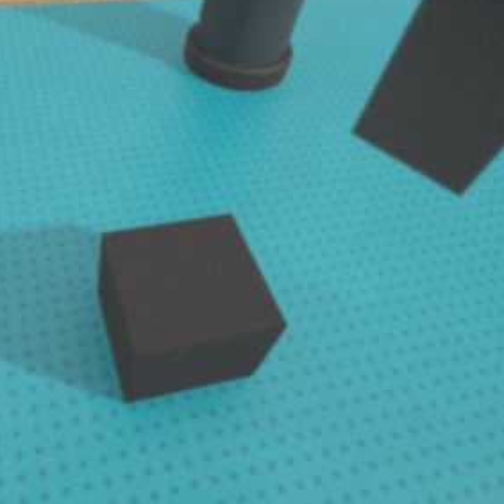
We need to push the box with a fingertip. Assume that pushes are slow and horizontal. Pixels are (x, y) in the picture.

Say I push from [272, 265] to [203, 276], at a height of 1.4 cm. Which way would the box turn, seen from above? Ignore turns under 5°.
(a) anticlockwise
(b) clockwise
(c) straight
a

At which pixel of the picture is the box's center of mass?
[179, 306]
